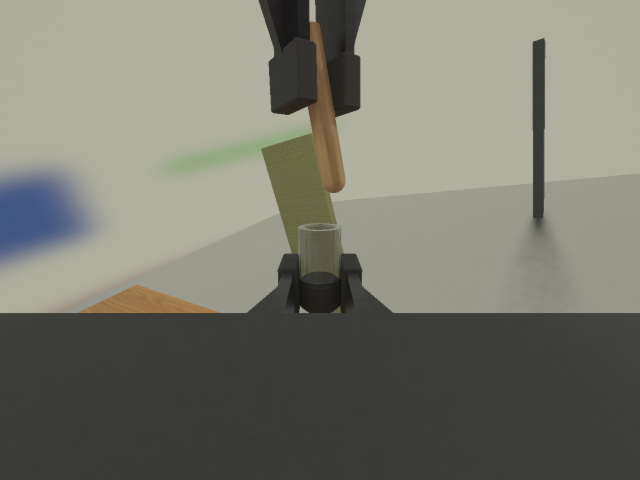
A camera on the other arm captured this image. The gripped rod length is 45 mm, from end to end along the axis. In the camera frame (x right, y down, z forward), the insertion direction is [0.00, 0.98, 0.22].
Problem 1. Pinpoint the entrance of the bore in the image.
[319, 226]

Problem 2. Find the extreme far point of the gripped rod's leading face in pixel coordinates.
[335, 192]

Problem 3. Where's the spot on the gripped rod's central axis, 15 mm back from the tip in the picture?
[326, 142]

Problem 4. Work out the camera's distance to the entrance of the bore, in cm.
8.9 cm

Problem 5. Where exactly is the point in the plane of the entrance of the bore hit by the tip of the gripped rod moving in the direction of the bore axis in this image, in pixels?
[335, 226]

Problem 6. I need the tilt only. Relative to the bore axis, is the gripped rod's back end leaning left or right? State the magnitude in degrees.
11 degrees left

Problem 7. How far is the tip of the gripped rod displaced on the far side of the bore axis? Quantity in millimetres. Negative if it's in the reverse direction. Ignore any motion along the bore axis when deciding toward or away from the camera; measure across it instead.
1.2

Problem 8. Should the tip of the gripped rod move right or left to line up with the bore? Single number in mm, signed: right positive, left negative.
-4.9

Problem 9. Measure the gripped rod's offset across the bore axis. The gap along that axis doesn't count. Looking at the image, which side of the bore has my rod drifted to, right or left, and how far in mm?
Right, 4.9 mm

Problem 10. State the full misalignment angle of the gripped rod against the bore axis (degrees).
11
